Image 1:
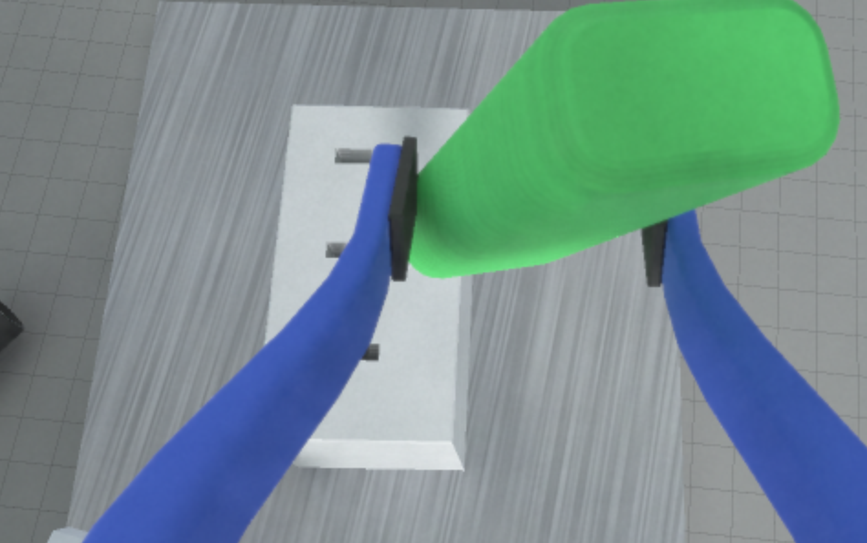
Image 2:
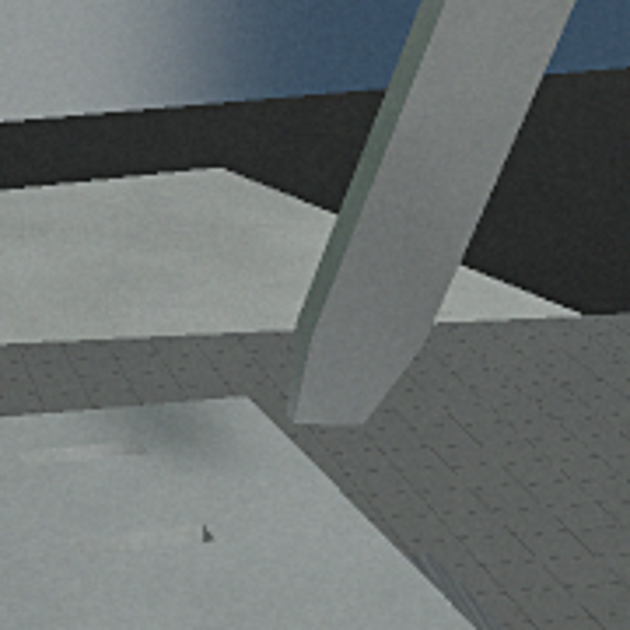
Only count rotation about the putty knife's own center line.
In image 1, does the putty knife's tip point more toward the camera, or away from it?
Away

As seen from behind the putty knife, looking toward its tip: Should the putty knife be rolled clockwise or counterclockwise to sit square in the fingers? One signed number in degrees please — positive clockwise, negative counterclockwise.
+11

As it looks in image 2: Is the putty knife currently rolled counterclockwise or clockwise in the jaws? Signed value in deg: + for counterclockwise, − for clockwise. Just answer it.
+11
